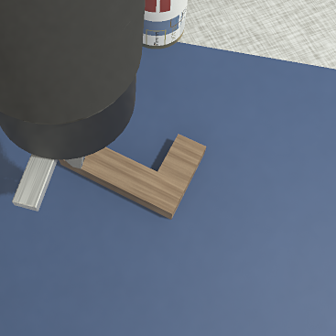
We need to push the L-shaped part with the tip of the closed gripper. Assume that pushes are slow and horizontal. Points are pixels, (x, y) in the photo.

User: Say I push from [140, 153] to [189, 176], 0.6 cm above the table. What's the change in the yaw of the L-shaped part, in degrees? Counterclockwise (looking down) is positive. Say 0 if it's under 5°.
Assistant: -11
